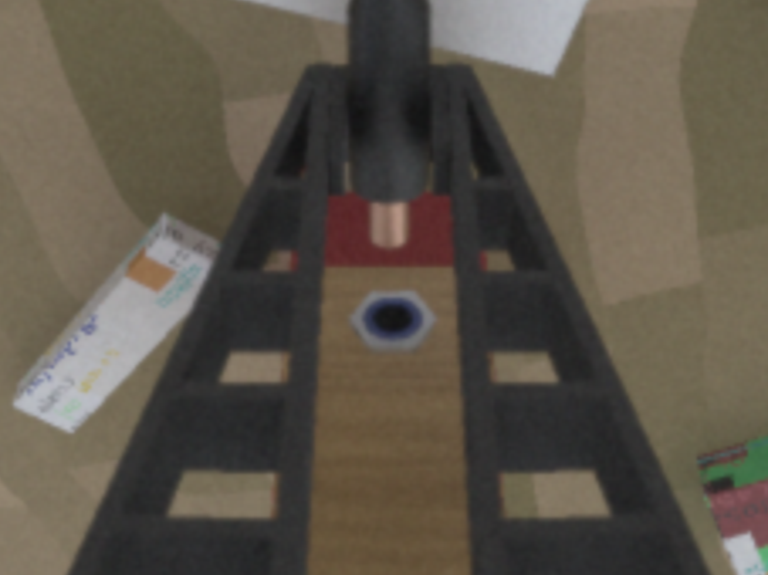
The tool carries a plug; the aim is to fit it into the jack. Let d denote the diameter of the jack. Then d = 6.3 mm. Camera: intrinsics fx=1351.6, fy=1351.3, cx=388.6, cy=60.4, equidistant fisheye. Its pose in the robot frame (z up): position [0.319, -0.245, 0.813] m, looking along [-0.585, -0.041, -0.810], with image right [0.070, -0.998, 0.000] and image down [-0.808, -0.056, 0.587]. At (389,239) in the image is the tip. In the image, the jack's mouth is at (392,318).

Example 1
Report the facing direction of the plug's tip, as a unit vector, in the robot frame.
[-0.99, -0.07, 0.09]
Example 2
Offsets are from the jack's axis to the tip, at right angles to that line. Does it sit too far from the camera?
Yes.
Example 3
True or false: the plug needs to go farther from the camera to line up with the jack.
False
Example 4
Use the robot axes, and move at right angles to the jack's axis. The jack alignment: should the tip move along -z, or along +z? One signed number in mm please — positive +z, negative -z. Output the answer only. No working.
4
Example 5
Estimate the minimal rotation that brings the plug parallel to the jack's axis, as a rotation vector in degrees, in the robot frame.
[0, -5, 0]
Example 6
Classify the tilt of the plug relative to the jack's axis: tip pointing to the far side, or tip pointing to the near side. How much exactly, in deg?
Near side, 5°
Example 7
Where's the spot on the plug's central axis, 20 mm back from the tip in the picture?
(389,129)
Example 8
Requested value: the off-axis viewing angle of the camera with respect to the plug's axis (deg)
51°
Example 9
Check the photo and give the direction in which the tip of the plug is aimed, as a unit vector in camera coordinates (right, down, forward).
[0.00, 0.86, 0.52]
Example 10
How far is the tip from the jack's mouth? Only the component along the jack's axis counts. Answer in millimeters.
13 mm
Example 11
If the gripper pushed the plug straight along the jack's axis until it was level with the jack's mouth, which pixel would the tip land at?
(389,301)
